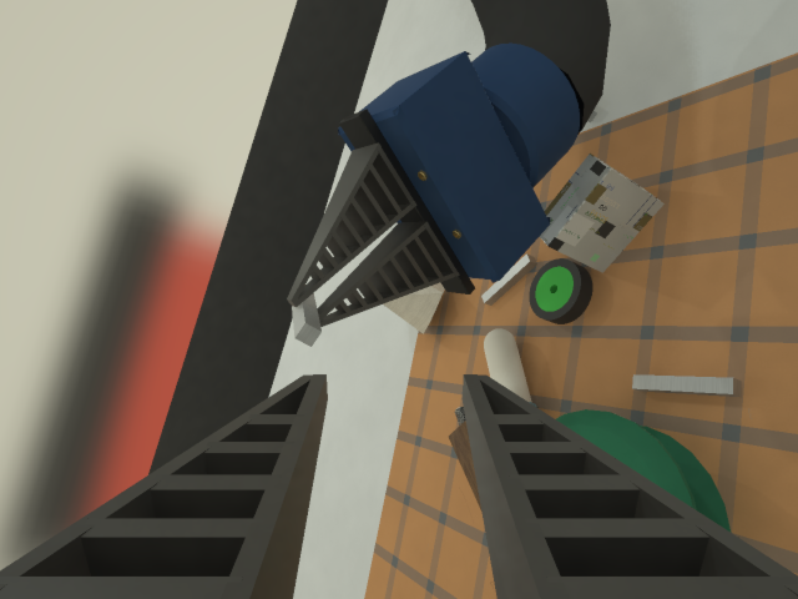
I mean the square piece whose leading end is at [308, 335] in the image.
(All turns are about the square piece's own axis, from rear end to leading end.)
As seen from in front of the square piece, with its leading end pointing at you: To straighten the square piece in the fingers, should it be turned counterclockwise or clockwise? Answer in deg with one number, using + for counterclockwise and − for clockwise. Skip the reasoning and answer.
-21.8
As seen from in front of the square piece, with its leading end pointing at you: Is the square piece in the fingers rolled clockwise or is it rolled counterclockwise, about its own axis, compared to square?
Counterclockwise
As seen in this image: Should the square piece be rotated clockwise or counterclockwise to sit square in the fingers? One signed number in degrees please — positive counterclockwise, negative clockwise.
-21.8
